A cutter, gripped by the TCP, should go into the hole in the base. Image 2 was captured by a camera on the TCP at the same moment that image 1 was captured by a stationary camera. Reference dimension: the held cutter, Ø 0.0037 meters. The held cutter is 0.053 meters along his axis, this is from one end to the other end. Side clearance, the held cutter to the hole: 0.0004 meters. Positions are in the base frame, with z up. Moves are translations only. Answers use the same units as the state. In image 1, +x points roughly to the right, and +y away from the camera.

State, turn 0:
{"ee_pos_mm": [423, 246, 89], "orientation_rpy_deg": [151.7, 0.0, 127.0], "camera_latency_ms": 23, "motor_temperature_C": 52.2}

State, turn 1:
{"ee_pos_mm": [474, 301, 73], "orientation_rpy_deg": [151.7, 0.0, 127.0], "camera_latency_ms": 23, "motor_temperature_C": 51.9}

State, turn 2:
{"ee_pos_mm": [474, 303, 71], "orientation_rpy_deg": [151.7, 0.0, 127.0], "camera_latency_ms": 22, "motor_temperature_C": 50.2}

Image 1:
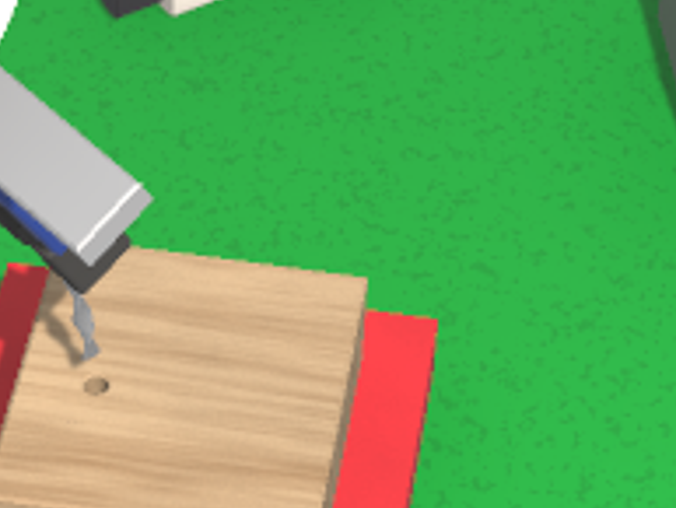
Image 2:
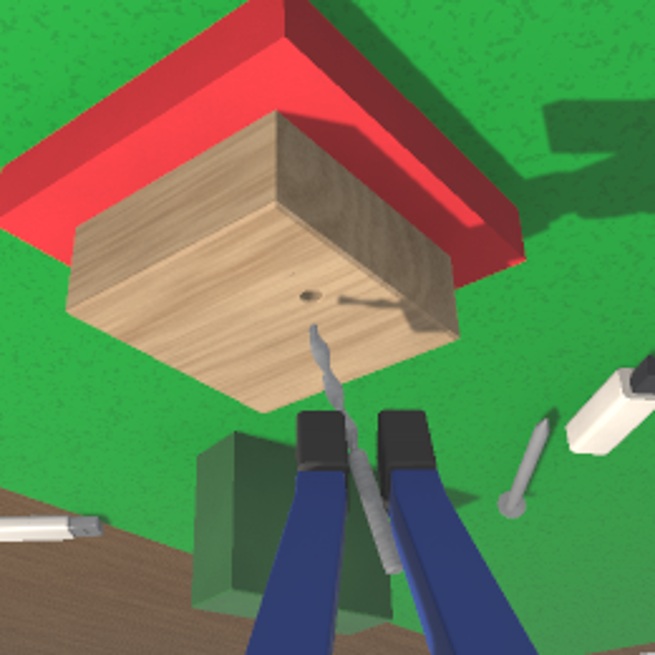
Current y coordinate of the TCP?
303 mm

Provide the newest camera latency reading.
22 ms

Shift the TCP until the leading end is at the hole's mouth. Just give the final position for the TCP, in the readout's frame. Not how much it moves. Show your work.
Now at [474, 303, 71]
Move by [1, 1, -8]
x: 474 + 1 = 475
y: 303 + 1 = 304
z: 71 - 8 = 63
Final answer: [475, 304, 63]

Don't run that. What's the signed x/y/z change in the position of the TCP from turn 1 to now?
[0, 2, -2]

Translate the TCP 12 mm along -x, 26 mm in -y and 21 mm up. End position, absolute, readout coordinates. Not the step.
[462, 277, 92]
